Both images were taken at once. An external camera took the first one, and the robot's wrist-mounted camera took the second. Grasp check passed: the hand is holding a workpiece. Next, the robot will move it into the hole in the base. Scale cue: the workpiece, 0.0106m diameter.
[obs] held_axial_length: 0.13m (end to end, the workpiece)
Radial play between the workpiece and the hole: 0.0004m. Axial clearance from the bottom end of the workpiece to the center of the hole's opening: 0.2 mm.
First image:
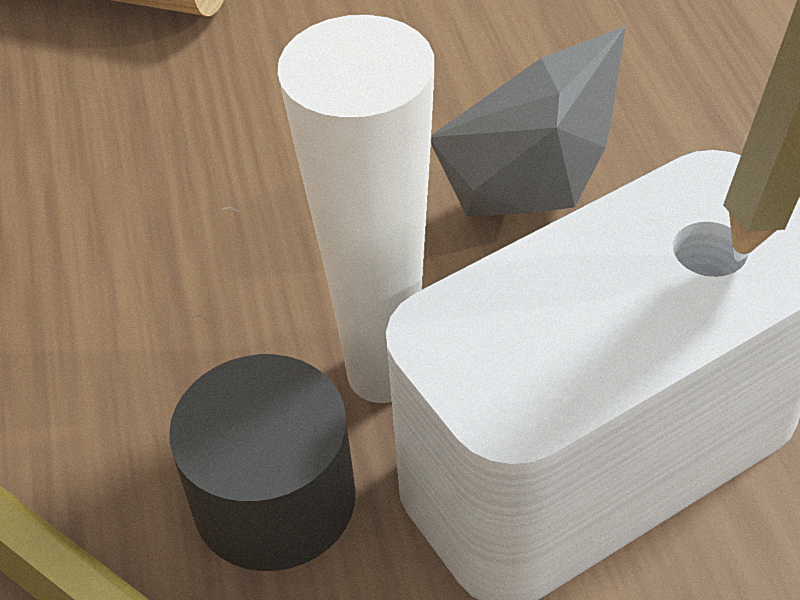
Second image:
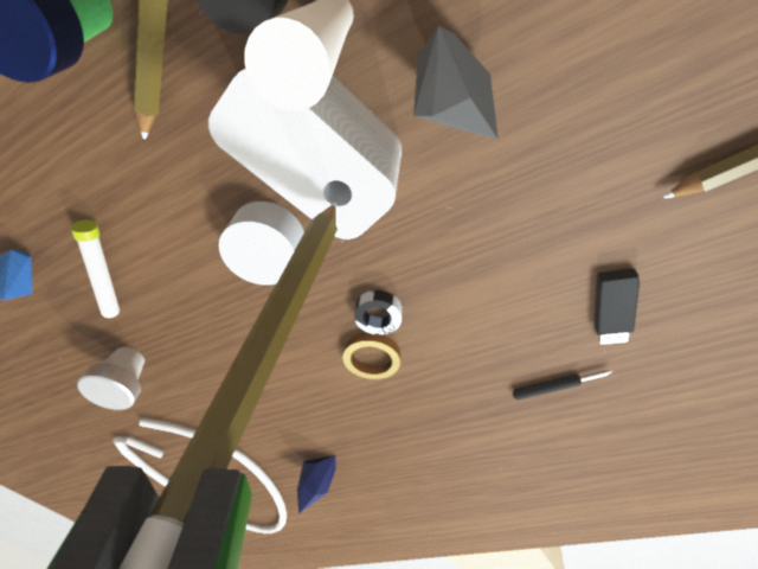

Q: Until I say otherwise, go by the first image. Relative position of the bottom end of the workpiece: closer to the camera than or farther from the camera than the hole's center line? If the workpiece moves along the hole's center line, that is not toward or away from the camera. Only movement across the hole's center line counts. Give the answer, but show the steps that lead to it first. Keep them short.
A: The first image: leading end at (738, 258), hole at (710, 248)
The second image: leading end at (335, 203), hole at (337, 193)
Let g be the gap along the axis, d the offset away from the first image's camera, and s the offset to the right in the first image
s ≈ 4.3 mm
In the first image it looks -0.7 mm out along the axis: 0.68 g + 0.73 d - 0.01 s = -0.7
In the second image it looks 0.3 mm across the axis (right is positive): 0.96 d + 0.29 s = 0.3
Solving: g = 0.1 mm, d = -1.0 mm
So: closer
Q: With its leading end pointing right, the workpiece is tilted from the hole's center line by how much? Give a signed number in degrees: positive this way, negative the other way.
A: -5
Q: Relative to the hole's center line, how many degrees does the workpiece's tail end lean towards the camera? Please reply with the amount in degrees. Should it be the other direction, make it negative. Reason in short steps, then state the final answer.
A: If it were straight, the workpiece would be seen about 43° from end-on
It's seen about 37° from end-on
Its tail end leans 43 - 37 = 6° closer to the camera, so its leading end points farther from the camera
So: 6
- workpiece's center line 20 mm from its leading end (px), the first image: (770, 176)
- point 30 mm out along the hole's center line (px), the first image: (742, 97)
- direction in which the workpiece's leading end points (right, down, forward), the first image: [0.00, 0.53, 0.85]
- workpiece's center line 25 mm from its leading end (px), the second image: (314, 244)
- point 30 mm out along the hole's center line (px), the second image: (322, 238)
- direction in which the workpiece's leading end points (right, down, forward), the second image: [0.22, -0.69, 0.69]
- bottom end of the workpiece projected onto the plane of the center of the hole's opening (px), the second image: (335, 203)
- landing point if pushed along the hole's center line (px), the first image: (737, 259)
